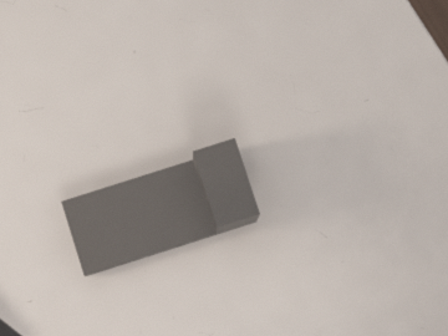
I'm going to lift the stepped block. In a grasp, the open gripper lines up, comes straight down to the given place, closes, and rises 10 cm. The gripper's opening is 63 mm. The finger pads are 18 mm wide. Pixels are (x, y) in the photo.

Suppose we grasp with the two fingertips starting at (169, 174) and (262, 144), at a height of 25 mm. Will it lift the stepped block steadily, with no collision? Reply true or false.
true
